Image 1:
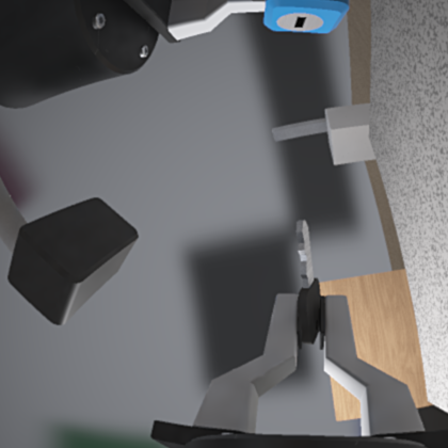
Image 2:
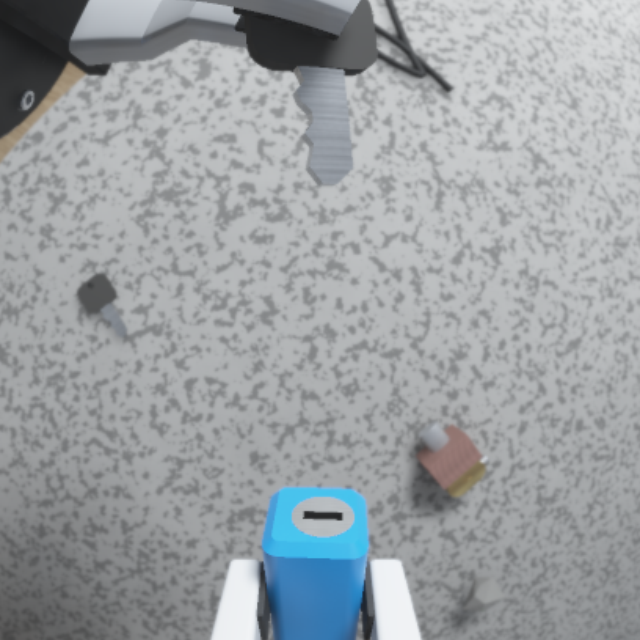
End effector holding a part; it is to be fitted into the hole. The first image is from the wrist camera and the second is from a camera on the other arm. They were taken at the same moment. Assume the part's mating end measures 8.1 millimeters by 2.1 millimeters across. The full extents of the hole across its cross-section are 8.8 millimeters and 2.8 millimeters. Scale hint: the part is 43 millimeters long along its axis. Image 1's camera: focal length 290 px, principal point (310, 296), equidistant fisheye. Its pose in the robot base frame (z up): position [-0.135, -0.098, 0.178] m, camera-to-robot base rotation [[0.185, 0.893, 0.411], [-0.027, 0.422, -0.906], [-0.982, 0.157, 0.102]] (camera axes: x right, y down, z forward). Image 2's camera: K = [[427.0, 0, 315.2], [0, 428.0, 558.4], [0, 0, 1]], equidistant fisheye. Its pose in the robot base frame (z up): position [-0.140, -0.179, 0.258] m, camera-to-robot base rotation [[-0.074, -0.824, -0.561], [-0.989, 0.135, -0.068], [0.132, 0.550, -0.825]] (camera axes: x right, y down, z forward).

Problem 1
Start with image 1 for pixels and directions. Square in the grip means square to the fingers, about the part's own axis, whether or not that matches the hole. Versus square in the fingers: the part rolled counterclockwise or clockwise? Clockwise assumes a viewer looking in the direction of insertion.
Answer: counterclockwise
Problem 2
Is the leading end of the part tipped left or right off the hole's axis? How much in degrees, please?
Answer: left, 7 degrees
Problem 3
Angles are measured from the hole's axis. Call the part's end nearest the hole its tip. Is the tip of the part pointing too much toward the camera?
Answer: No
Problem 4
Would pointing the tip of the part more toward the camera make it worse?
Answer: No
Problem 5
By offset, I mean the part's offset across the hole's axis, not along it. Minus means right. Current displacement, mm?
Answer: -1.3 mm
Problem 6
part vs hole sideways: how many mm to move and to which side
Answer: 1.3 mm, left
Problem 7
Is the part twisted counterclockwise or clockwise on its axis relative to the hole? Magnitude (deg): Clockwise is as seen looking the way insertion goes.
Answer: counterclockwise, 23 degrees
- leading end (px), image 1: (300, 220)
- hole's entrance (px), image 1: (300, 22)
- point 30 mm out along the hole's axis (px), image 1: (298, 106)
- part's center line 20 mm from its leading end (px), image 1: (307, 278)
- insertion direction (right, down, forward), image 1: [0.02, -0.88, -0.47]
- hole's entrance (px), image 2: (323, 515)
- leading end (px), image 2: (328, 184)
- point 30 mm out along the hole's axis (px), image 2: (325, 390)
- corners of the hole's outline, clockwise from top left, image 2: (303, 511), (342, 512), (342, 520), (302, 519)
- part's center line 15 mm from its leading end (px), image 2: (320, 105)
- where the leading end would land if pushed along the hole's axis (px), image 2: (323, 512)
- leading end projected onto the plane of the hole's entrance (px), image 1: (304, 22)
